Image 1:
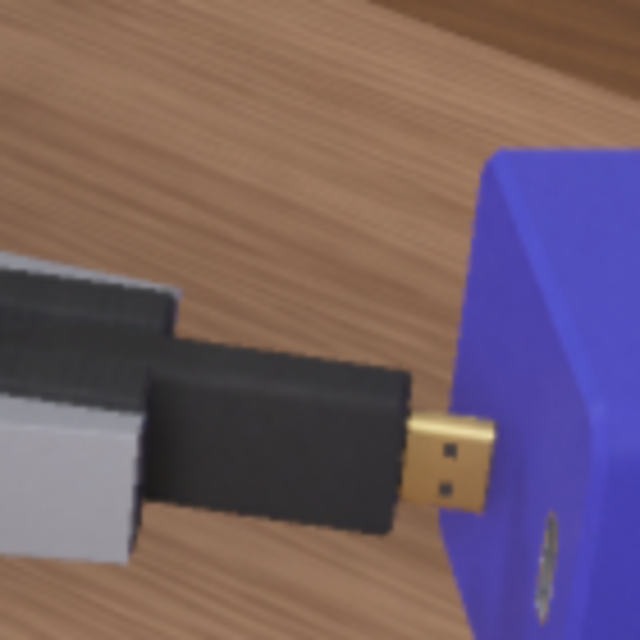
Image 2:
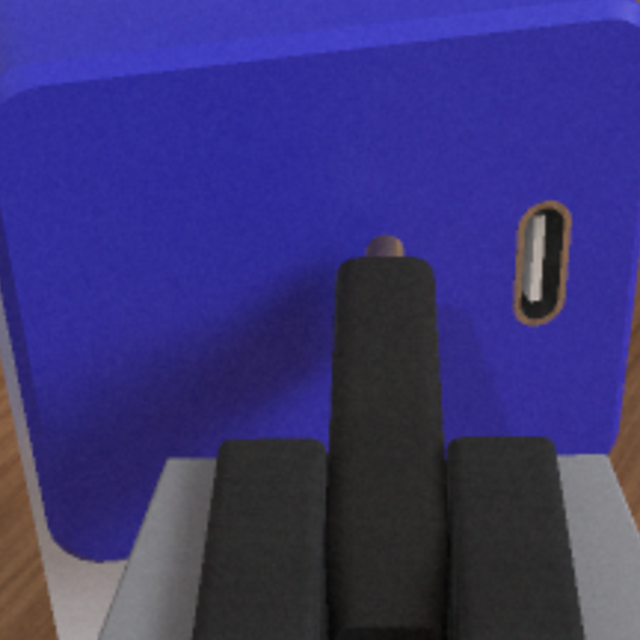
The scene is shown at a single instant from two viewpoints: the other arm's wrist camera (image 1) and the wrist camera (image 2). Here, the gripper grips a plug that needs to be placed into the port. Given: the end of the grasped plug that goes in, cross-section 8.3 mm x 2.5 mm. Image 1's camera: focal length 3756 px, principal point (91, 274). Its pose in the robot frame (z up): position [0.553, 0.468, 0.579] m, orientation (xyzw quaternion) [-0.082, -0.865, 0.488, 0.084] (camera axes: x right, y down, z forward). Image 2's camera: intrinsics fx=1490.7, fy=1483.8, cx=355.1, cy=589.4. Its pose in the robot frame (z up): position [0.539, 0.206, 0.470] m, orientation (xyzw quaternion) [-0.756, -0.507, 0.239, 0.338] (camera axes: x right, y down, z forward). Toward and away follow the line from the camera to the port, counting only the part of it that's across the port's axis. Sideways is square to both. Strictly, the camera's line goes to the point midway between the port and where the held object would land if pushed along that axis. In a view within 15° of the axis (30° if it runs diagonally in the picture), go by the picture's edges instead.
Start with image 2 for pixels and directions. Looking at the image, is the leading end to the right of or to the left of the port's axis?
Left
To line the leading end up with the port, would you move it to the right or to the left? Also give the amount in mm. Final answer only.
10 mm right
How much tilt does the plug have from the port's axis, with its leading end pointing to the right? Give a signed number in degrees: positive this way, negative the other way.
+13
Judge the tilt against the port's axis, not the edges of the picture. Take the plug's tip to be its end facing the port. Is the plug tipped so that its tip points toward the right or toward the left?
Its tip points toward the right.
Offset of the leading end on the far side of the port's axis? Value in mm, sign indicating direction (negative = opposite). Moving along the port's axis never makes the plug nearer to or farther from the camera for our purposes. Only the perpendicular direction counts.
-7
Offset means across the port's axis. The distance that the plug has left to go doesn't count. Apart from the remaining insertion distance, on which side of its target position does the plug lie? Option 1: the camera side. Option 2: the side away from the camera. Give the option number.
1
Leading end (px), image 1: (491, 467)
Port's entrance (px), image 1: (547, 567)
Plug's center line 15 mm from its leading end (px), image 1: (300, 439)
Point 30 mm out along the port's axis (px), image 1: (153, 569)
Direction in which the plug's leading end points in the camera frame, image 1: [0.98, 0.14, -0.11]
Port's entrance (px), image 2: (541, 264)
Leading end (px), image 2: (385, 289)
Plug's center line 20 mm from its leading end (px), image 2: (386, 467)
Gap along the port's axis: 2 mm
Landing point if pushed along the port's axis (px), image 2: (376, 274)
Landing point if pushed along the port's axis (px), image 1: (518, 467)
